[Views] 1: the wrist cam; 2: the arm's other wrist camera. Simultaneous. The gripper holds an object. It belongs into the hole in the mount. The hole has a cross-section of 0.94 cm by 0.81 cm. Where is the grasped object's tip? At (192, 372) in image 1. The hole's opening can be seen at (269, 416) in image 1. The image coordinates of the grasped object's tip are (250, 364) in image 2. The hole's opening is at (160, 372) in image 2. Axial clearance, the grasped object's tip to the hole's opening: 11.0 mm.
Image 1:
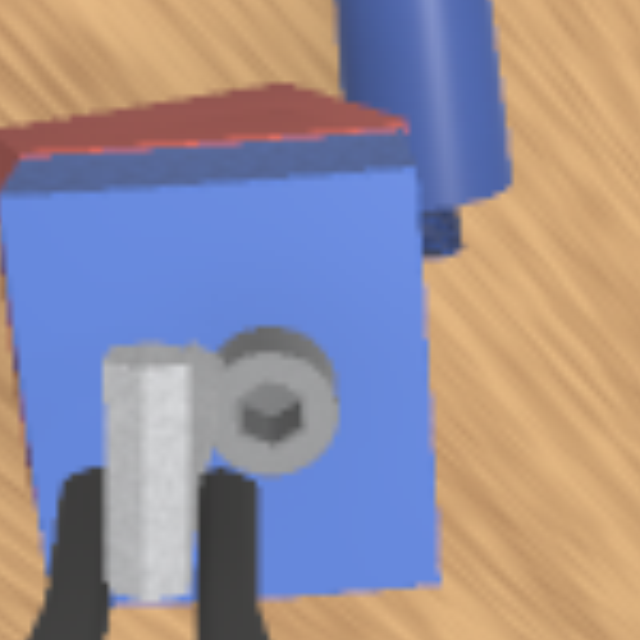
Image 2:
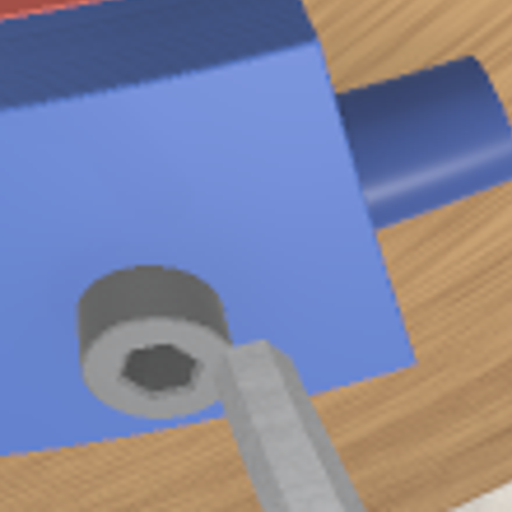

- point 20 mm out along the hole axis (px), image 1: (269, 479)
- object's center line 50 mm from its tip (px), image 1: (153, 527)
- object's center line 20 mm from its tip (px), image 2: (303, 488)
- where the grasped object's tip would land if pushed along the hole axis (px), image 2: (233, 303)
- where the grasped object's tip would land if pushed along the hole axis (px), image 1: (196, 342)
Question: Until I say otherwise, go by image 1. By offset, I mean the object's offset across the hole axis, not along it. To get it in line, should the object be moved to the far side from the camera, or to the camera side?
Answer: To the far side from the camera, 10.1 mm.
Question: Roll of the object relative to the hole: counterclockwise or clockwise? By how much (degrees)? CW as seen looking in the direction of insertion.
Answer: clockwise, 5 degrees
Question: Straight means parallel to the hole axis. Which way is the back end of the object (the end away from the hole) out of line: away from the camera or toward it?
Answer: Toward it
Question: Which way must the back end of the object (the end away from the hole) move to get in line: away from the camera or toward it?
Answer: Away from the camera
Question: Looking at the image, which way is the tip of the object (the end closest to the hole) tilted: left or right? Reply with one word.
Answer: right
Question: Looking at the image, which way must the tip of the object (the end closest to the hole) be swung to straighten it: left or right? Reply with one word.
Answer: left
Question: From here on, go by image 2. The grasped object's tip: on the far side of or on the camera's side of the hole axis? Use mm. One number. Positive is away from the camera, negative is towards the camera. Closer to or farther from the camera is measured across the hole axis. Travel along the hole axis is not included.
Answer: -10.4
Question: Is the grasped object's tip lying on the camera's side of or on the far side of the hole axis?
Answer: camera's side
